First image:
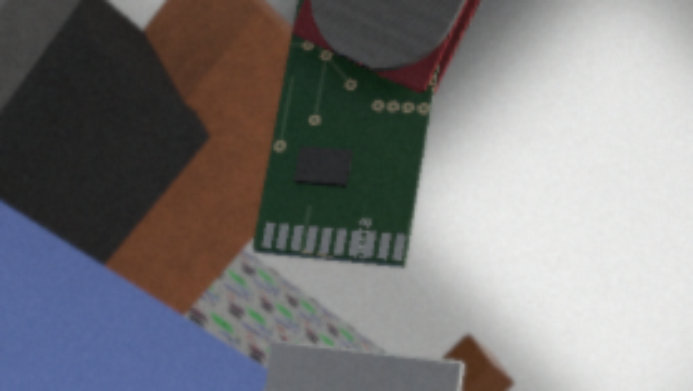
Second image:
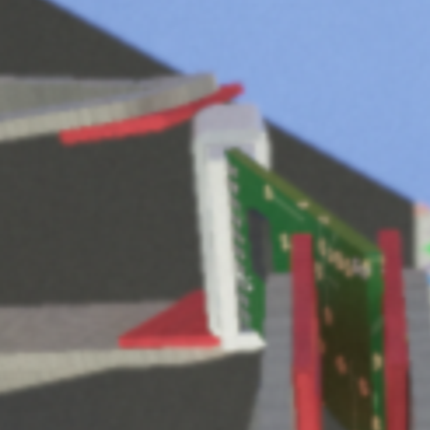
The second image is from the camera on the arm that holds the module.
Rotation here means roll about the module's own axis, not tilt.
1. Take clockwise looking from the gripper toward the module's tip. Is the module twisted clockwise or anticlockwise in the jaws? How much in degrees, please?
anticlockwise, 2 degrees

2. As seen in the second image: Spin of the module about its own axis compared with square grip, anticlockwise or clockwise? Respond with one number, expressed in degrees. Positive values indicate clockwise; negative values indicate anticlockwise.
-2

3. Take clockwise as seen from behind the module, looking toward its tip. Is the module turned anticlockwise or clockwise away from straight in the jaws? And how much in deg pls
anticlockwise, 2 degrees
